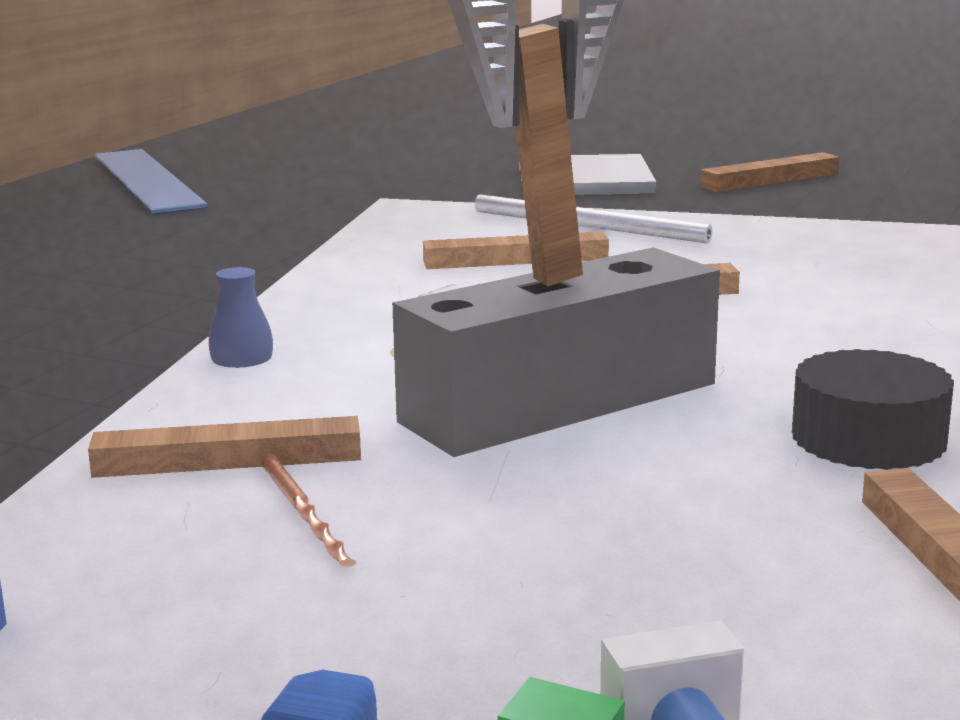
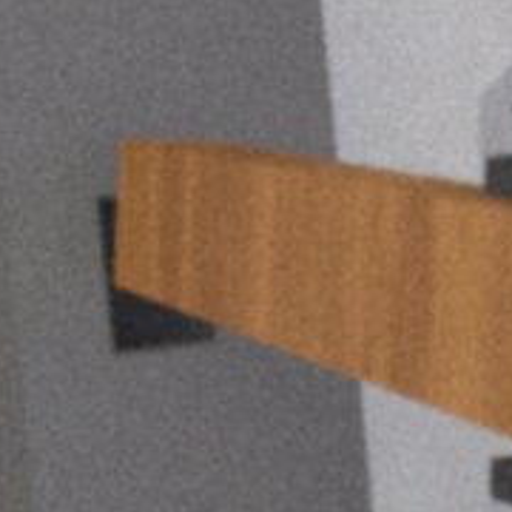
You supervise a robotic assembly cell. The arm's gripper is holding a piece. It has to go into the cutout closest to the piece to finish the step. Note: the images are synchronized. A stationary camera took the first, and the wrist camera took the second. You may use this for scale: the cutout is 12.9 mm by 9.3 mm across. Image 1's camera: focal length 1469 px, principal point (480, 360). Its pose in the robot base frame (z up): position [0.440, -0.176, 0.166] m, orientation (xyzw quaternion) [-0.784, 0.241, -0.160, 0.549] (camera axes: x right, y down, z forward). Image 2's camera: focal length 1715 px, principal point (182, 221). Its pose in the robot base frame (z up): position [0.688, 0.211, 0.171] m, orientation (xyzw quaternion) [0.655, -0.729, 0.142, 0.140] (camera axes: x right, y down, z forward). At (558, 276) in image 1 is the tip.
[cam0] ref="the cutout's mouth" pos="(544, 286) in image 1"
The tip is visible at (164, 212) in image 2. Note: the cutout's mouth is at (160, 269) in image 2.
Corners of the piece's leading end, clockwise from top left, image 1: (533, 278), (568, 267), (583, 274), (547, 286)
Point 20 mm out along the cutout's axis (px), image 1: (544, 219)
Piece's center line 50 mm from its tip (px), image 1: (540, 111)
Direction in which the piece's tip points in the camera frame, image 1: [0.12, 0.90, 0.42]
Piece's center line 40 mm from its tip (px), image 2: (421, 280)
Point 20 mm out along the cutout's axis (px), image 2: (262, 270)
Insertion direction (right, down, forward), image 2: [-0.39, 0.02, 0.92]
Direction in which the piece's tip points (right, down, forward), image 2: [-0.41, -0.11, 0.91]
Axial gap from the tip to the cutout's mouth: 2.1 mm
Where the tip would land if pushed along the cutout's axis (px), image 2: (155, 212)
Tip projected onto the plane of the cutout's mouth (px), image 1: (558, 283)
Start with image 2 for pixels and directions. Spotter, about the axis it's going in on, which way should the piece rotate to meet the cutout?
Counterclockwise
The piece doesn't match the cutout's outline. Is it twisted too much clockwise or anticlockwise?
clockwise
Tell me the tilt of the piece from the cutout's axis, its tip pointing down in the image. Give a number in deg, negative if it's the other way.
-7.8
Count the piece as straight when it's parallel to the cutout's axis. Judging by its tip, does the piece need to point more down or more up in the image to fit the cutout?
down
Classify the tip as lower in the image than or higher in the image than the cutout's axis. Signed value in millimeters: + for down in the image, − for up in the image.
-4.8
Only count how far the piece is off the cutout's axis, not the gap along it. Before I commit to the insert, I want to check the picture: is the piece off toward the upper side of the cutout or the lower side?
It's off toward the upper side in the picture.
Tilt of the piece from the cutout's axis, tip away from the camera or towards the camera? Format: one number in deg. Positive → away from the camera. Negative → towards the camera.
-1.1
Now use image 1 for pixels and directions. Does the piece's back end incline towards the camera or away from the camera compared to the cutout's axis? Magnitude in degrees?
Towards, 5.1°
